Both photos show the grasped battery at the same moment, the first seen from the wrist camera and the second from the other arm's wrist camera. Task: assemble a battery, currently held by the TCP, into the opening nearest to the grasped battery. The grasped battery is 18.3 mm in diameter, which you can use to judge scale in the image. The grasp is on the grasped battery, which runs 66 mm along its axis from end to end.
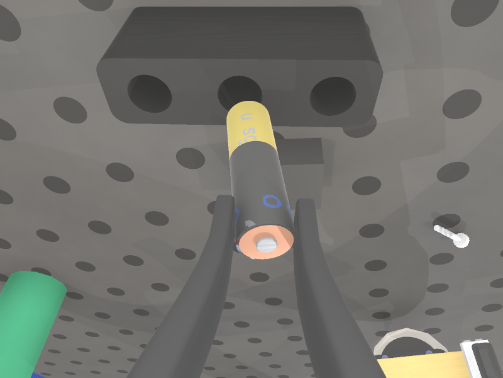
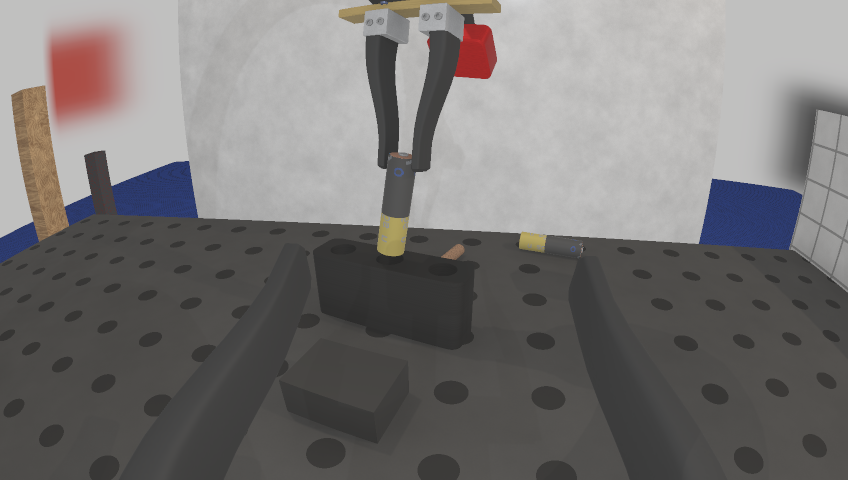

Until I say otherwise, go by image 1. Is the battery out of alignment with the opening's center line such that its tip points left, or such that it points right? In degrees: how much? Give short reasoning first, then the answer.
Tip at (247, 119)
50 mm back along its center line: (260, 206)
If it were straight, that would be at (238, 211)
The difference has a component of 20.9 px right
At about 3.02 px/mm, that's 20.9 / 3.02 = 6.9 mm
Its back end leans asin(6.9 / 50) = 8° that way, so its tip points left
Answer: left, 8 deg
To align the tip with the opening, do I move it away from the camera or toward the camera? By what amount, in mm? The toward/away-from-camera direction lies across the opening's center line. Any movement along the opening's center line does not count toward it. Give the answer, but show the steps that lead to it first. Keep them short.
Image 1: tip at (247, 119), opening at (239, 95)
Image 2: tip at (390, 250), opening at (389, 258)
Let g be the gap along the axis, d the offset away from image 1's camera, and s the offset to the right in image 1
s ≈ 4.5 mm
In image 1 it looks 9.0 mm out along the axis: 0.56 g + 0.83 d - 0.02 s = 9.0
In image 2 it looks 5.5 mm out along the axis: 0.91 g - 0.33 d - 0.26 s = 5.5
Solving: g = 9.1 mm, d = 4.8 mm
Answer: toward, 4.8 mm
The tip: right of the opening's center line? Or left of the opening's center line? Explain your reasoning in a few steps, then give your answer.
Tip at (247, 119), opening at (239, 95)
Gap along the axis ≈ 9.1 mm
Pushed straight in, it lands at (249, 106)
Its miss has a component of 10.4 px right
Scale that way ≈ 2.29 px/mm
Offset = 10.4 / 2.29 = 4.5 mm
Answer: right
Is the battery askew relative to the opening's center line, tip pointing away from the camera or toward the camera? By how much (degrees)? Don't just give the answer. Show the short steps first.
Tip at (247, 119)
50 mm back along its center line: (260, 206)
If it were straight, that would be at (238, 211)
The difference has a component of 6.6 px toward the camera
At about 1.91 px/mm, that's 6.6 / 1.91 = 3.5 mm
Its back end leans asin(3.5 / 50) = 4° that way, so its tip points away from the camera
Answer: away, 4 deg
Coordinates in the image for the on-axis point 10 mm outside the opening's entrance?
(238, 109)
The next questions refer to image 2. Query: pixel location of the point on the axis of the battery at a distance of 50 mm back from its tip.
(400, 178)
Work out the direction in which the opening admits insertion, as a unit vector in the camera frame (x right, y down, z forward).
[0.01, 0.92, 0.38]
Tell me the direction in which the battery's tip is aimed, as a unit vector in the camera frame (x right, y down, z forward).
[-0.15, 0.91, 0.39]
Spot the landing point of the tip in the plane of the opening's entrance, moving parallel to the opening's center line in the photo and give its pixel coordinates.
(391, 262)
